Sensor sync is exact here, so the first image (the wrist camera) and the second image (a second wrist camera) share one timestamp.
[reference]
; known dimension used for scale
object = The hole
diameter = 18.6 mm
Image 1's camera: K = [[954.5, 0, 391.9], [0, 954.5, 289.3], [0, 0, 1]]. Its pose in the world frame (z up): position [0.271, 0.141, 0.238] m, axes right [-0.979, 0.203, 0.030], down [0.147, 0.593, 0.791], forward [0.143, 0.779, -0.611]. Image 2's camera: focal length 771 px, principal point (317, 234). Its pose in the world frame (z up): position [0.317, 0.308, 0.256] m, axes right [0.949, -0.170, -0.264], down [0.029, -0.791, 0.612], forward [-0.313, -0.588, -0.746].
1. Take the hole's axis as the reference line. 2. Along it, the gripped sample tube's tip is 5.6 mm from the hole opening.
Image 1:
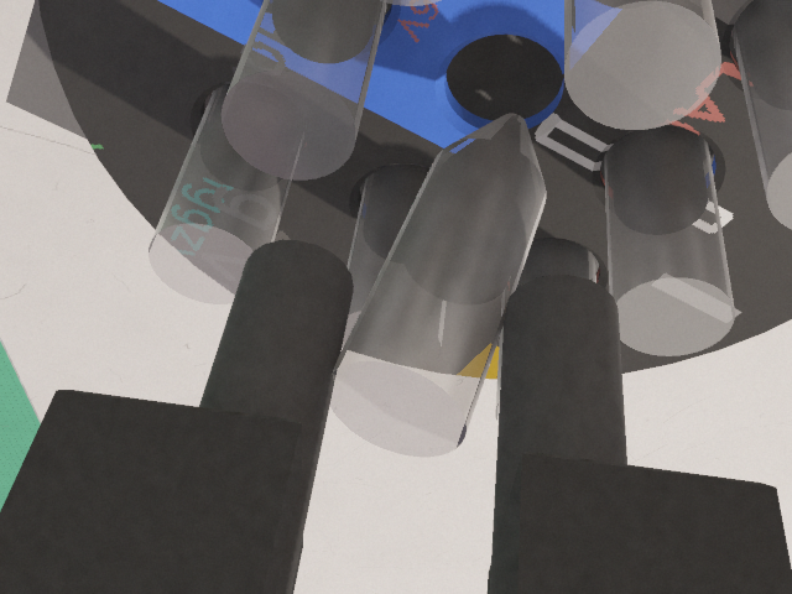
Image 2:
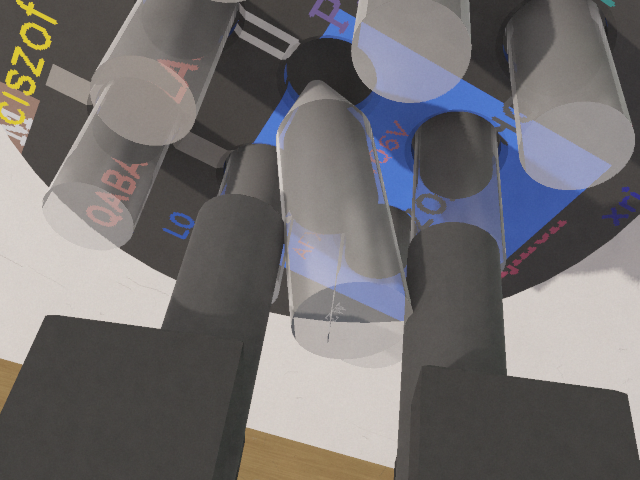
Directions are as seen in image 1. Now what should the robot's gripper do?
Tilt the gripped sample tube's rear end 12 degrees right, pivoting on its tip. Shift the gripped sample tube 1.9 mm left and 2.2 mm to the near side. Then guide it straight in.
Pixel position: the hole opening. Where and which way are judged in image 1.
(503, 91)
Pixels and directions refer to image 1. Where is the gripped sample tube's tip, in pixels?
(513, 124)
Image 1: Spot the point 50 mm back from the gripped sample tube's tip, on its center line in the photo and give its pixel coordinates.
(412, 368)
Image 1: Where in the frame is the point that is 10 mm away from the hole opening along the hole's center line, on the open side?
(500, 131)
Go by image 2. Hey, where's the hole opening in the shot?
(329, 83)
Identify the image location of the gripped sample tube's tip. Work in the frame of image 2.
(316, 89)
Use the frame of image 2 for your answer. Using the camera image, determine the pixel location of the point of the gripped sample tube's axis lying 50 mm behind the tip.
(346, 286)
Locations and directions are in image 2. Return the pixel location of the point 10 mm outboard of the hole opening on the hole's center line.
(323, 112)
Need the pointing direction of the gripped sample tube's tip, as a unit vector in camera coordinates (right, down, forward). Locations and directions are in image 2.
[-0.09, -0.70, 0.70]
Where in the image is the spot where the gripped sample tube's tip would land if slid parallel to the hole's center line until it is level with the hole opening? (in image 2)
(319, 73)
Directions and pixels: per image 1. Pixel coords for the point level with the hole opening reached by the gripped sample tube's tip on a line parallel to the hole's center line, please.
(514, 103)
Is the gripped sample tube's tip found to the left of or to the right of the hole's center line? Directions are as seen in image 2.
left
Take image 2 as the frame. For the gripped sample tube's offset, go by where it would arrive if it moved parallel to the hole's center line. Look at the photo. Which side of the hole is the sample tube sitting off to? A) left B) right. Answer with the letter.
A
